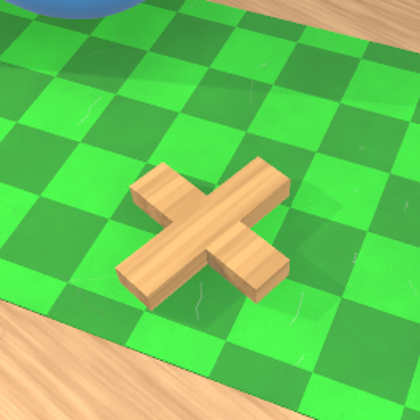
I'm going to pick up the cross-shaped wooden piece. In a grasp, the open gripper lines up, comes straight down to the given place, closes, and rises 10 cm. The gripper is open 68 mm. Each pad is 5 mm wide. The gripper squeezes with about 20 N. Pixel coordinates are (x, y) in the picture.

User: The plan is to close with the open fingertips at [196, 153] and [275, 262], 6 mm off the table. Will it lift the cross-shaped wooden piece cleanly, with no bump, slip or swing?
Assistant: No.
